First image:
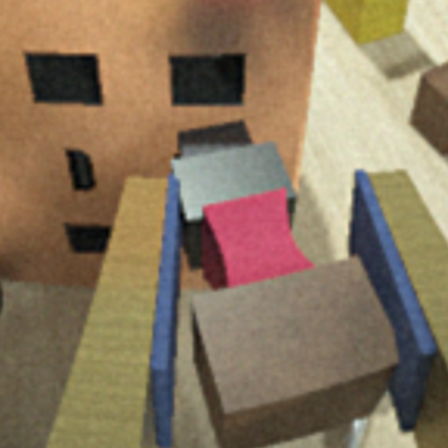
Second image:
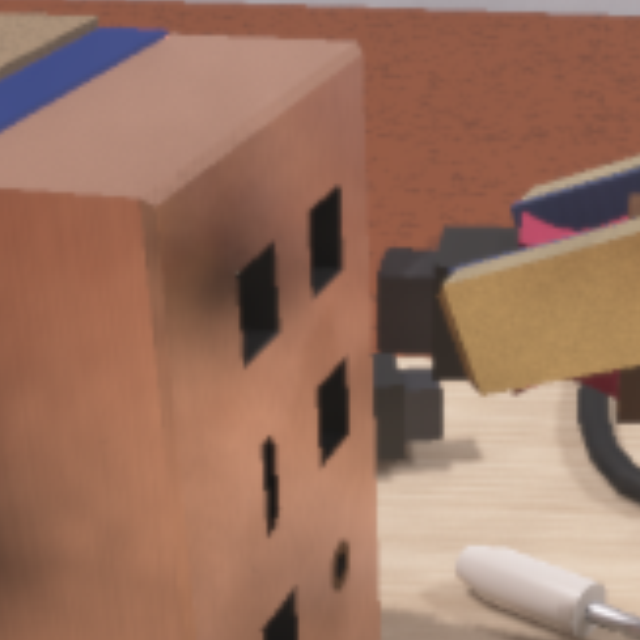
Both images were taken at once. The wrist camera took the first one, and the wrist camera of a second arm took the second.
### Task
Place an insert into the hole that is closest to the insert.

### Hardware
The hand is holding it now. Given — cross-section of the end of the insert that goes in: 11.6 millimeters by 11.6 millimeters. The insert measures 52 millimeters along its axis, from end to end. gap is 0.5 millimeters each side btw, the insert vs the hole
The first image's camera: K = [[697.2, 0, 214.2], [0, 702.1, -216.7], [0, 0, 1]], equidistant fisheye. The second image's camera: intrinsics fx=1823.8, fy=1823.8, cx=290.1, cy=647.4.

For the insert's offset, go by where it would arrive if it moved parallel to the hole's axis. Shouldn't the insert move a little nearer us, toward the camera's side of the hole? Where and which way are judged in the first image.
Yes
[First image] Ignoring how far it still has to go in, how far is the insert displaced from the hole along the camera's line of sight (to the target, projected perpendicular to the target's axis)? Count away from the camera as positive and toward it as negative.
+8.2 mm
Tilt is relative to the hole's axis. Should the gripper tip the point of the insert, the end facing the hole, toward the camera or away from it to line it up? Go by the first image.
Away from it
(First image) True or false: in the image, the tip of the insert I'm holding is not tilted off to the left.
False
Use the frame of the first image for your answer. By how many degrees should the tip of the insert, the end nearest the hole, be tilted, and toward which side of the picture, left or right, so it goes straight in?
12.5° to the right
